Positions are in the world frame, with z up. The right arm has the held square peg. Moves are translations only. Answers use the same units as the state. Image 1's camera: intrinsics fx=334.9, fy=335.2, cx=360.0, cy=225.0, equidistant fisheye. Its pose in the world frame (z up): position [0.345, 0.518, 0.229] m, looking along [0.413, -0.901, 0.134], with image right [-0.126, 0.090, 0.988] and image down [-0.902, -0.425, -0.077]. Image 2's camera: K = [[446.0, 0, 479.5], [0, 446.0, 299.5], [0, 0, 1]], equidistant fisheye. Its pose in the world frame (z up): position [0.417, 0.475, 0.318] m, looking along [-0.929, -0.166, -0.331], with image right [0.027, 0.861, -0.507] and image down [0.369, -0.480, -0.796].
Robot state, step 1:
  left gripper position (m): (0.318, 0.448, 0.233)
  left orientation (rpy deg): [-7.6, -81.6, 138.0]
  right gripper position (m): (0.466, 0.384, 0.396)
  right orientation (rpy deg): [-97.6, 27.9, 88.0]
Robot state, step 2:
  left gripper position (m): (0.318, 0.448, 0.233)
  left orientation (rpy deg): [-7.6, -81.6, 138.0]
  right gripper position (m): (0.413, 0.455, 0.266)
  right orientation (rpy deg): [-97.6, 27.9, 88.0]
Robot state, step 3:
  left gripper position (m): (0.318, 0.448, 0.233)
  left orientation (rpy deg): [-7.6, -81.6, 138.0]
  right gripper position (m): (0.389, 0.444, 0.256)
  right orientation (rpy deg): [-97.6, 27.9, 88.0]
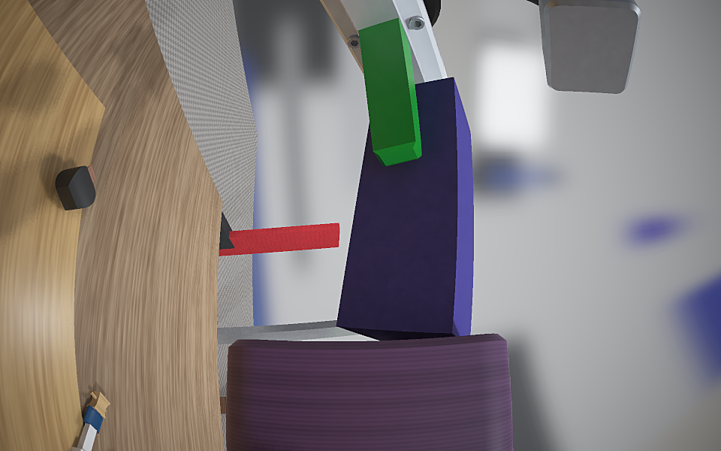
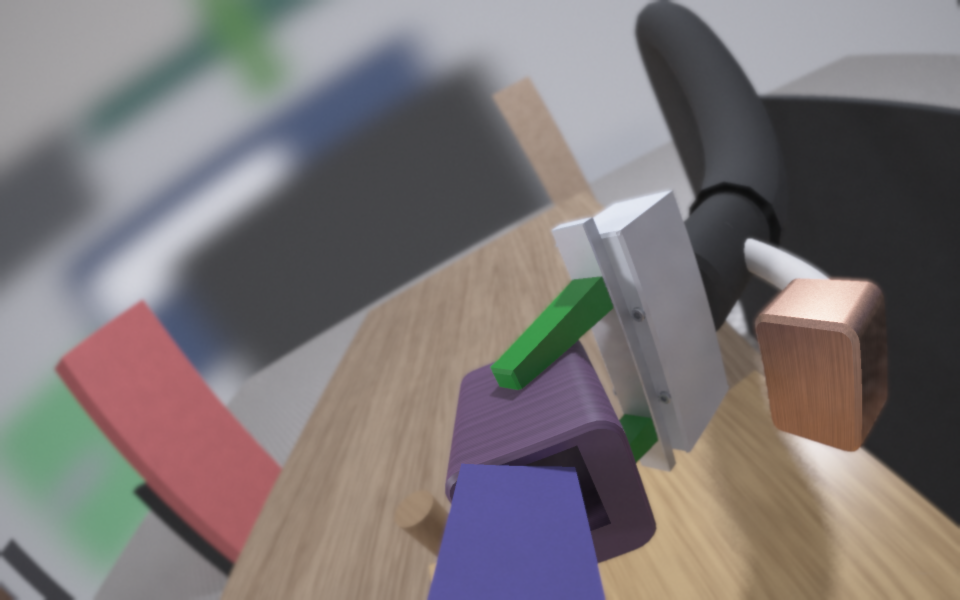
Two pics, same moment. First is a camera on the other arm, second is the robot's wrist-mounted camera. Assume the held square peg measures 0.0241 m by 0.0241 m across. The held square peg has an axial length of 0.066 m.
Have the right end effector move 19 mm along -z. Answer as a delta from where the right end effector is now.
(0.000, 0.000, -0.019)

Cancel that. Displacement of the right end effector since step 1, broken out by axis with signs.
(-0.077, 0.060, -0.140)
